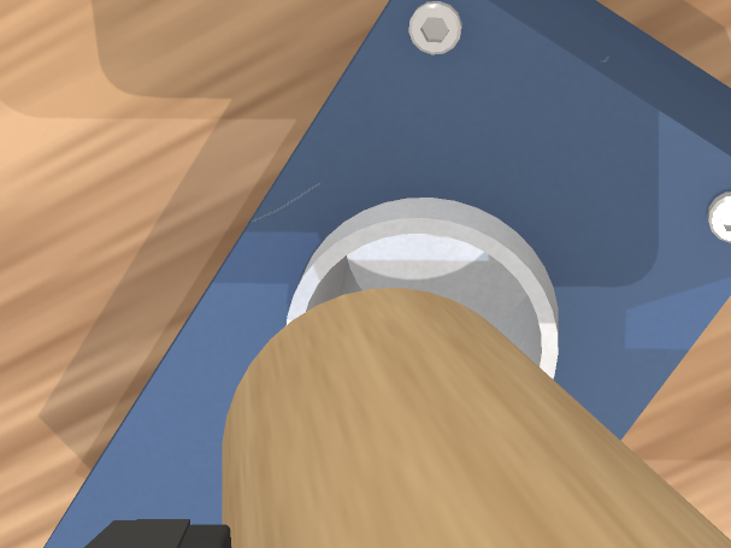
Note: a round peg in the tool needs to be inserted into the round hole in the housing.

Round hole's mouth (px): (421, 345)
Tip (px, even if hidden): (383, 441)
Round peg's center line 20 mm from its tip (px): (418, 518)
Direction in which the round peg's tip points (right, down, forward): [-0.23, -0.03, 0.97]
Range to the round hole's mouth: 15.6 cm

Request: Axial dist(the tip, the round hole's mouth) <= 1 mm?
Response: No
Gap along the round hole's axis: 39.6 mm
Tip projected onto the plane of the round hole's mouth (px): (429, 256)

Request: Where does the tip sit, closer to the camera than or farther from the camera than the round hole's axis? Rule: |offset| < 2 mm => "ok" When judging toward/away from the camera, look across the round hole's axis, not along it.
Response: Closer

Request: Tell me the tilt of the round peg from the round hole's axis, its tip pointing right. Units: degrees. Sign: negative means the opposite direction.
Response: -10

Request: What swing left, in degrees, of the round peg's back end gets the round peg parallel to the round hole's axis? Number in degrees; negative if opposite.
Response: 10

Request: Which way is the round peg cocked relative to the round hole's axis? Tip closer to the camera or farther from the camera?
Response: Farther

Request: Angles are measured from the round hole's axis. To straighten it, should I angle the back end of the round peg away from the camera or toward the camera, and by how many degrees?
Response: Away from the camera, 18 degrees
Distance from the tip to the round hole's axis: 10.7 mm
